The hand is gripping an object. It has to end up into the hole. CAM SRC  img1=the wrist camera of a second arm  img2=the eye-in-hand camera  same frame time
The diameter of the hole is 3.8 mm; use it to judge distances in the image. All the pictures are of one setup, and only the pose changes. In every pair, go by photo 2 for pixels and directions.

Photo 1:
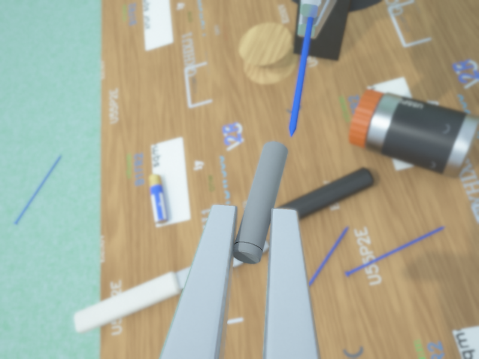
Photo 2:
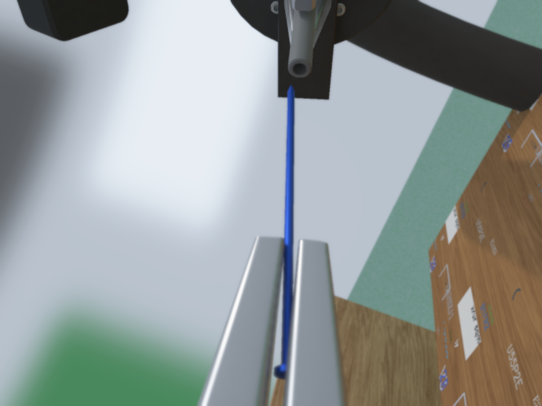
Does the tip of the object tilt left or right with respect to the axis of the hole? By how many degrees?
left, 3.2°
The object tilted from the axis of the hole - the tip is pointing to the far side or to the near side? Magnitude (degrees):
far side, 4.2°
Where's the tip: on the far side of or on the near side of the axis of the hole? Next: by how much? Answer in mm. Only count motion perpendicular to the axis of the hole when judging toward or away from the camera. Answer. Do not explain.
far side, 3.2 mm

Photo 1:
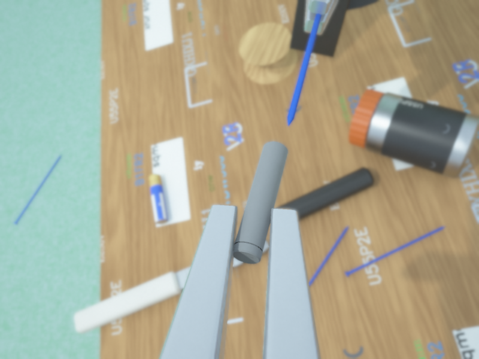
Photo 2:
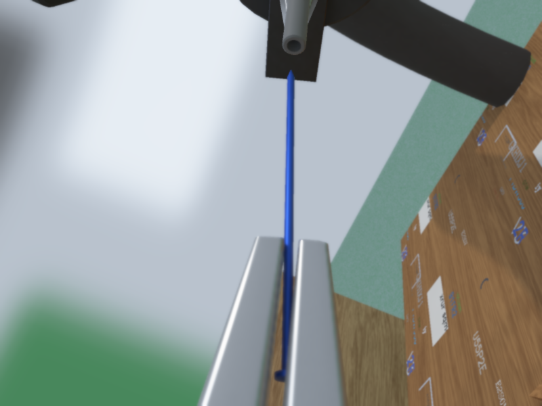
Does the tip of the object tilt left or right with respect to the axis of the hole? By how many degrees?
left, 3.6°
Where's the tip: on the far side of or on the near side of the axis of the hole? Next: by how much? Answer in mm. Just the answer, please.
far side, 1.5 mm

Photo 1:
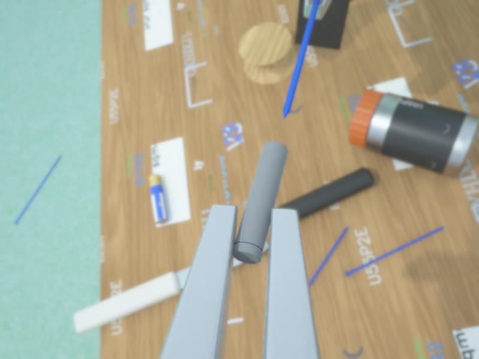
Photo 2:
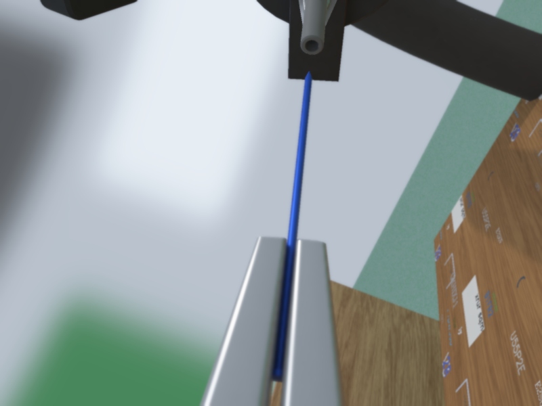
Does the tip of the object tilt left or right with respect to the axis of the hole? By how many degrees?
0.0°
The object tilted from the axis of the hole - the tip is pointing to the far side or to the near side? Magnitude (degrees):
0.0°
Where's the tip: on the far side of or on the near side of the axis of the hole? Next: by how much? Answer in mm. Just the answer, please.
0.0 mm

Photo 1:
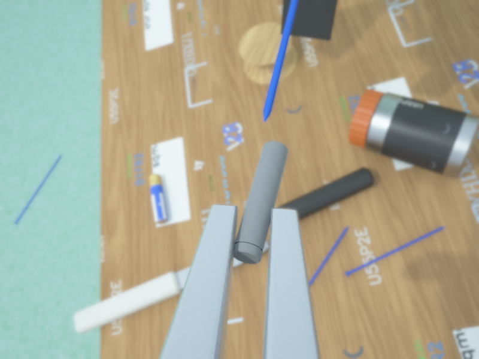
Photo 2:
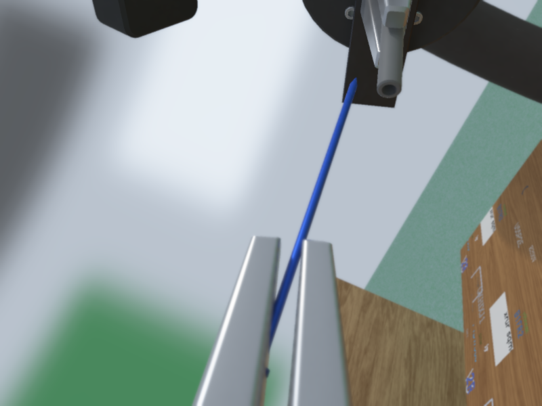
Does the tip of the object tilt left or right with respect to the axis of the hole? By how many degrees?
right, 8.3°
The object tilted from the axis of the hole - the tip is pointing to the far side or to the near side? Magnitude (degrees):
far side, 1.9°
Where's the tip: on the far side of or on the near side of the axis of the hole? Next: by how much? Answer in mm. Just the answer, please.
near side, 3.9 mm

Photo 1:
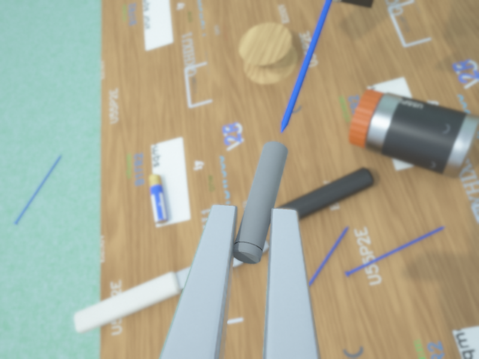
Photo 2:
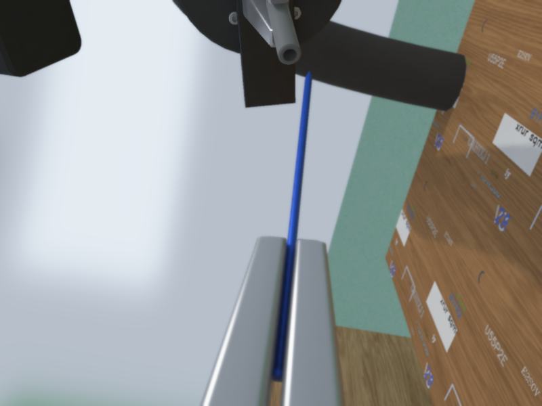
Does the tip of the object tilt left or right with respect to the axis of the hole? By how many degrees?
right, 14.3°
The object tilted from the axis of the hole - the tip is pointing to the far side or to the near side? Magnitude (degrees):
near side, 2.3°

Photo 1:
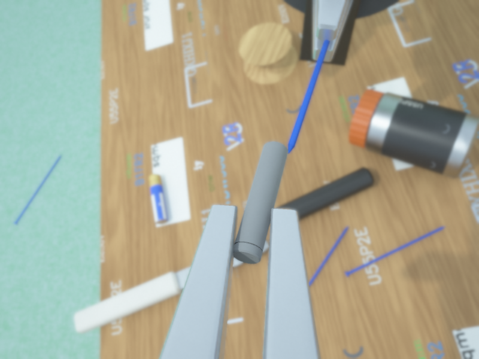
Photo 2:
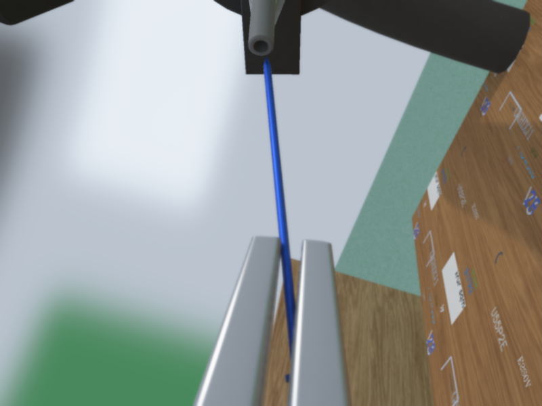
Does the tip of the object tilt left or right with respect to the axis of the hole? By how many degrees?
left, 6.3°
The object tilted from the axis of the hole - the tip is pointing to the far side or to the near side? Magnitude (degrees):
near side, 2.4°
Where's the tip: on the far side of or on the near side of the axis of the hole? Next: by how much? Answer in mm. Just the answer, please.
far side, 3.1 mm
